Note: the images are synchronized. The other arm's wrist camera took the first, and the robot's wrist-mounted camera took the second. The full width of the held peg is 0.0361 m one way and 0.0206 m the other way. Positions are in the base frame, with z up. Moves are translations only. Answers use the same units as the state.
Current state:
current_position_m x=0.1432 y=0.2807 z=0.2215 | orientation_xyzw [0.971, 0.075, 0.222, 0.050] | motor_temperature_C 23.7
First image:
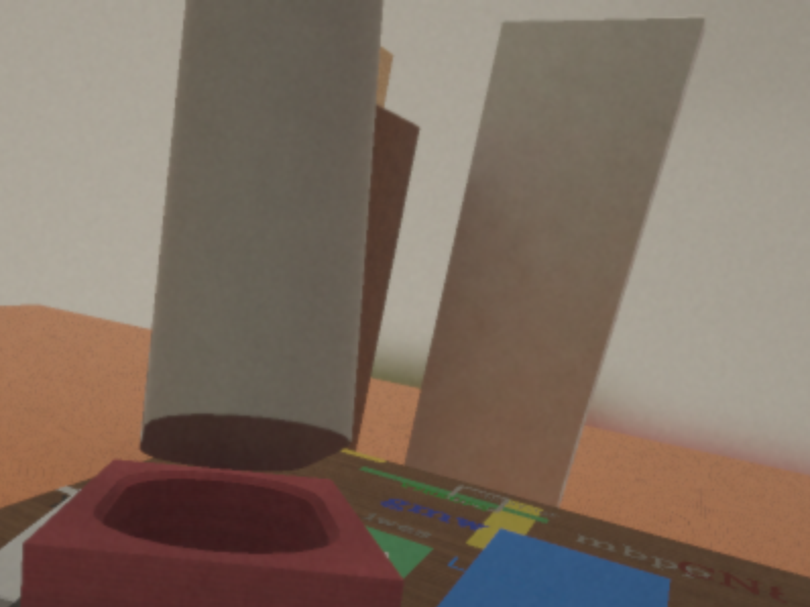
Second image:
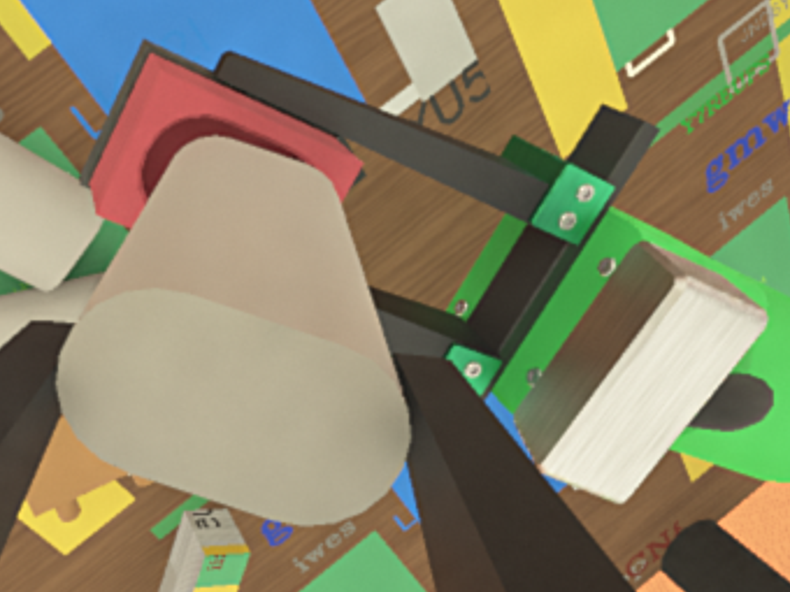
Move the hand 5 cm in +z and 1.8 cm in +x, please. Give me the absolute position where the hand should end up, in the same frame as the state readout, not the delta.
x=0.1612 y=0.2807 z=0.2715
